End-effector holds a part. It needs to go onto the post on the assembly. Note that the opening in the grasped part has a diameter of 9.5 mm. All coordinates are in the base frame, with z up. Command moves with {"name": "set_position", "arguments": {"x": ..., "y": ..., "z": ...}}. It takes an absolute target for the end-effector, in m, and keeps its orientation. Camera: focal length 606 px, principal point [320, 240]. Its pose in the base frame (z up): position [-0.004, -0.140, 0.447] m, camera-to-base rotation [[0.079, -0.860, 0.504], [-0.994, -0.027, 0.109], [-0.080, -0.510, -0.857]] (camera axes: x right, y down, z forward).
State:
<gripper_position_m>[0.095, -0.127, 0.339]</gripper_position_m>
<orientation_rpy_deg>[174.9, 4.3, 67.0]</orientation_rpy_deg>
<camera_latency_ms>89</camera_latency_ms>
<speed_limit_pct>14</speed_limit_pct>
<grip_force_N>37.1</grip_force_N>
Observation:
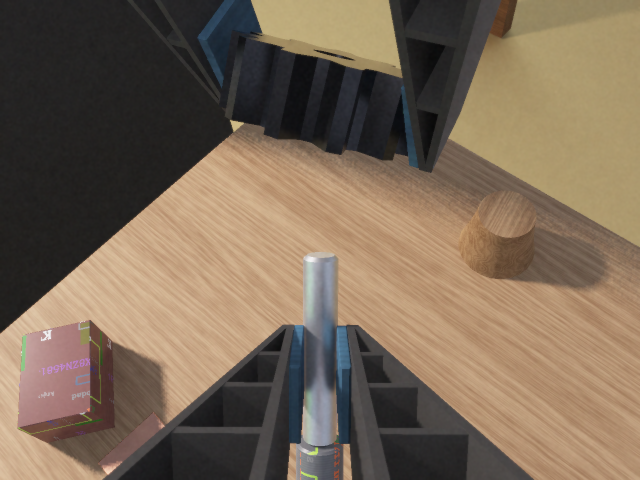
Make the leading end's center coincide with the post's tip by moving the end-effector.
{"name": "set_position", "arguments": {"x": 0.074, "y": -0.128, "z": 0.318}}

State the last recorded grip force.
37.1 N

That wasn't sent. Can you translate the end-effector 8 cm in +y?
{"name": "set_position", "arguments": {"x": 0.095, "y": -0.047, "z": 0.339}}
